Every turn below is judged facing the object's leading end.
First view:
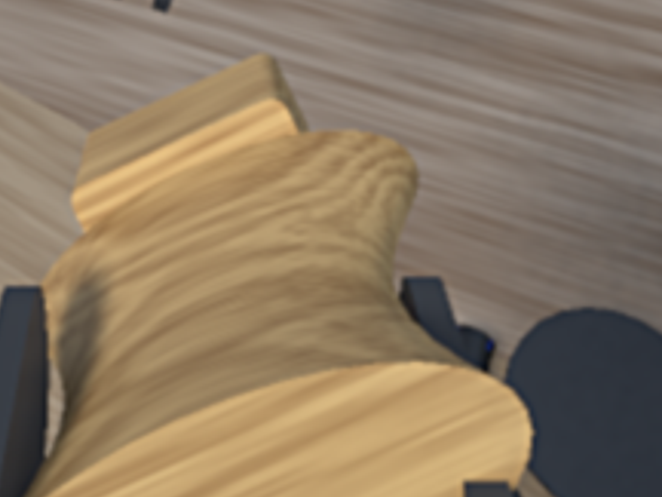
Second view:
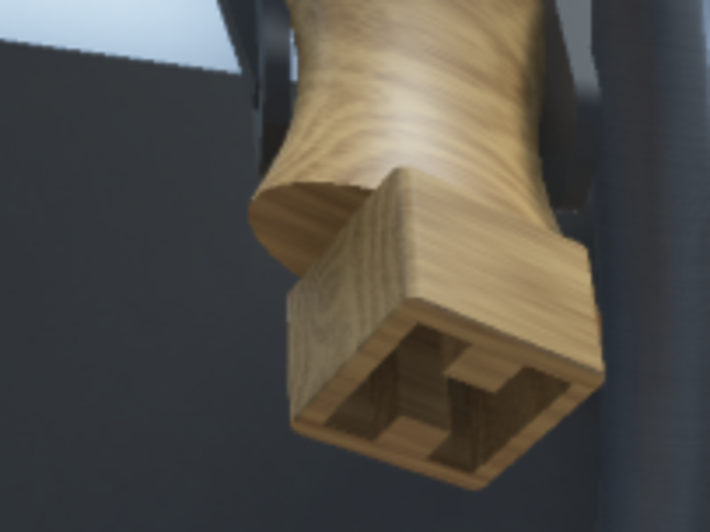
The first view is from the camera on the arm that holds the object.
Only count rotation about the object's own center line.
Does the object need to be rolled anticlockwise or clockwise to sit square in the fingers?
Anticlockwise
